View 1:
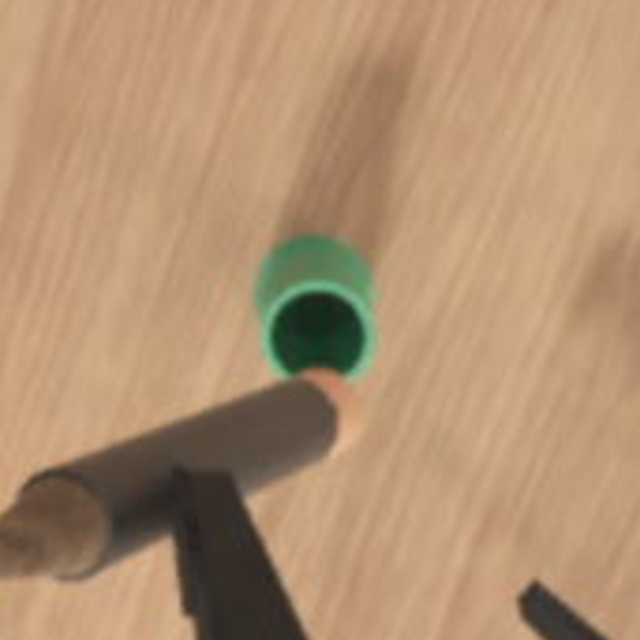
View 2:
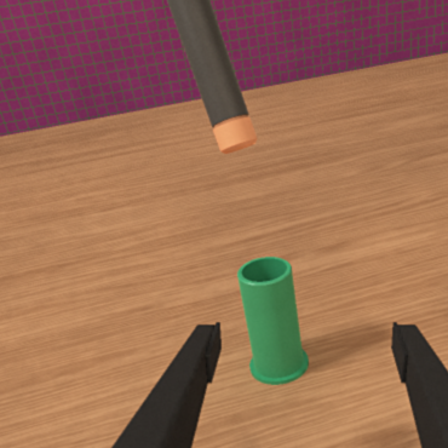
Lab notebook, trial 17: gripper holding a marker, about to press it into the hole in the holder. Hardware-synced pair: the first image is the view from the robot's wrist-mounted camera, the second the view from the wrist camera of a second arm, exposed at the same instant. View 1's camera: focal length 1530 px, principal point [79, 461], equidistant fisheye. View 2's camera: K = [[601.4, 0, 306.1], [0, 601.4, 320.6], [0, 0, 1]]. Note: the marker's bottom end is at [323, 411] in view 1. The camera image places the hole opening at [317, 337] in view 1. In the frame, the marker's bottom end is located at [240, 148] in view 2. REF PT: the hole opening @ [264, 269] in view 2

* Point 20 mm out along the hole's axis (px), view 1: [320, 361]
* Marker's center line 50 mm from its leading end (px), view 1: [145, 489]
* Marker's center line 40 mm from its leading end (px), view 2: [194, 17]
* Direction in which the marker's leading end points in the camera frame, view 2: [0.32, 0.92, 0.22]
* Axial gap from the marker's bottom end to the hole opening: 45.3 mm
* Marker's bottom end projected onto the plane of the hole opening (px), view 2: [260, 271]
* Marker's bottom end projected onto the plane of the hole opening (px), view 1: [317, 347]
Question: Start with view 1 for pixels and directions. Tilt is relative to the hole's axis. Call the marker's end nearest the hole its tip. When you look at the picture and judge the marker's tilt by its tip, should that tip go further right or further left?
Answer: The tip should go further left.
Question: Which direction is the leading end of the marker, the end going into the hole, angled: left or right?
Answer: right
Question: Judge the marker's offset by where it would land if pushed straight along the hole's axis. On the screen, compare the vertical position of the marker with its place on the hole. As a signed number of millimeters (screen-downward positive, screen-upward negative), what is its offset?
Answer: +1.7 mm
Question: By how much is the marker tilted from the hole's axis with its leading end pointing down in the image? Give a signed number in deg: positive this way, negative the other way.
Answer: 2
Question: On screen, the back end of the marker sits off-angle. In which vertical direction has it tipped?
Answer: Up
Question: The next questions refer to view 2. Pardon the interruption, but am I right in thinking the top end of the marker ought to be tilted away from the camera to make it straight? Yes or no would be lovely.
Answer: No
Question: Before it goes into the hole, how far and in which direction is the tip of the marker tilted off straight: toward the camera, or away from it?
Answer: 23° toward the camera
